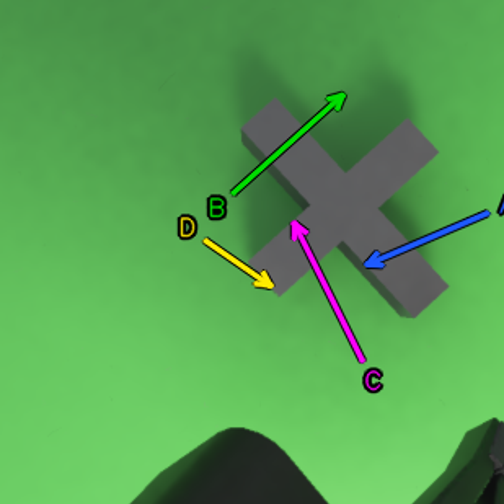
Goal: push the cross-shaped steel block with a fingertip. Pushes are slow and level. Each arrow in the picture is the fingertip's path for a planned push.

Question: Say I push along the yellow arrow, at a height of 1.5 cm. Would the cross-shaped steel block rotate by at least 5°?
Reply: Yes.
